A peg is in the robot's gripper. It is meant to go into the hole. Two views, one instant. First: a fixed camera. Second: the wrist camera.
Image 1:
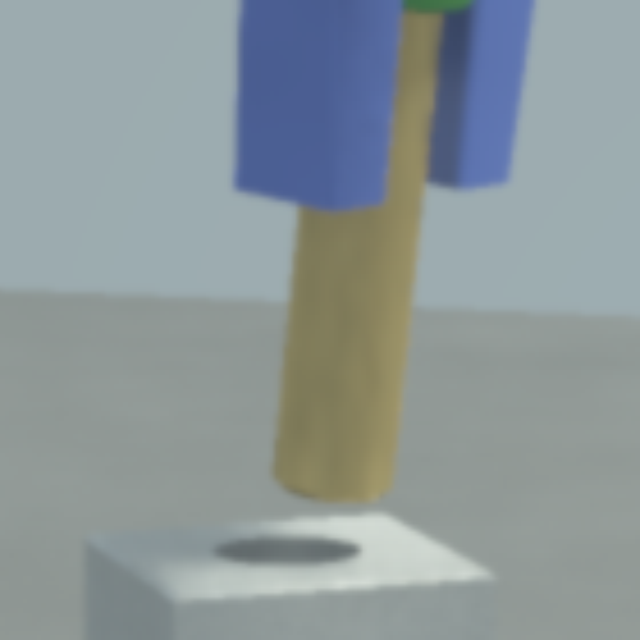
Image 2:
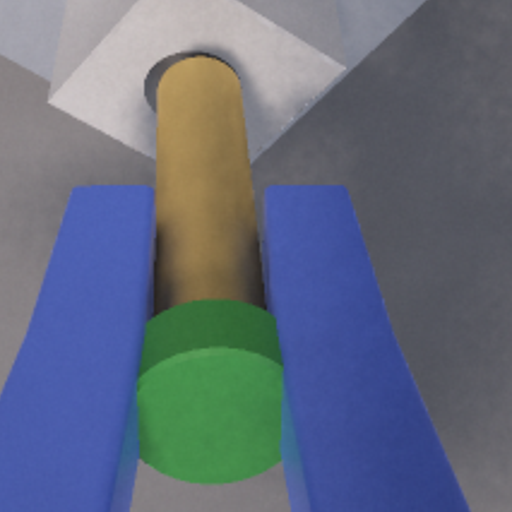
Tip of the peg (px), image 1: (331, 488)
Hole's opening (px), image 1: (287, 550)
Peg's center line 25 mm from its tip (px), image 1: (356, 252)
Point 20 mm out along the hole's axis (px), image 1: (285, 359)
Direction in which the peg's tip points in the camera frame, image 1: [-0.15, 0.94, 0.29]
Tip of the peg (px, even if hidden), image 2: (199, 89)
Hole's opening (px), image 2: (192, 89)
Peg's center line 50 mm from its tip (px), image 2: (211, 352)
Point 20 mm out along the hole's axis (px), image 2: (190, 184)
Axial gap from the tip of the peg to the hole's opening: 7 mm
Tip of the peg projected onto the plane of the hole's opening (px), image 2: (199, 57)
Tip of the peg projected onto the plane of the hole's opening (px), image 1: (332, 559)

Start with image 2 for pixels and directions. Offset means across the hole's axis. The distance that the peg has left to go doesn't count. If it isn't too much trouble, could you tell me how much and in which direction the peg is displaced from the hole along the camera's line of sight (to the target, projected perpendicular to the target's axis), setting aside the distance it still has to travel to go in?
6 mm toward the camera

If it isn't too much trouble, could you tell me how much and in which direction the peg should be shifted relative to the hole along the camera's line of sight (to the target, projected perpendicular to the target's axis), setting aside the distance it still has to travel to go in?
6 mm away from the camera

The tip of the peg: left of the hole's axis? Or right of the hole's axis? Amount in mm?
Right, 1 mm

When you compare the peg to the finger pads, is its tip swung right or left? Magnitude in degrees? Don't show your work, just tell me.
Left, 2 deg

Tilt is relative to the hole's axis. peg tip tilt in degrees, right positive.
-2

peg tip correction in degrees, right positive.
2

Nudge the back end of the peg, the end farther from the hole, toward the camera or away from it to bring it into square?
Away from it

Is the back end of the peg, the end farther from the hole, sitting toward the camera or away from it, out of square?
Toward the camera

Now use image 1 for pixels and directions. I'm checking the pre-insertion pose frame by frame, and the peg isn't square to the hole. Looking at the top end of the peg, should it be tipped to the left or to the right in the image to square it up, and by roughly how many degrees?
To the left, about 6°

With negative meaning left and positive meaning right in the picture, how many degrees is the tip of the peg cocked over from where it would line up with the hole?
-6°

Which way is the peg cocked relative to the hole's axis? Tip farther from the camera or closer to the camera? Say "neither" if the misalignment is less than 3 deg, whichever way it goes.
Farther

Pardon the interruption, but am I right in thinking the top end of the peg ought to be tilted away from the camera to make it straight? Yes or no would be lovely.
Yes
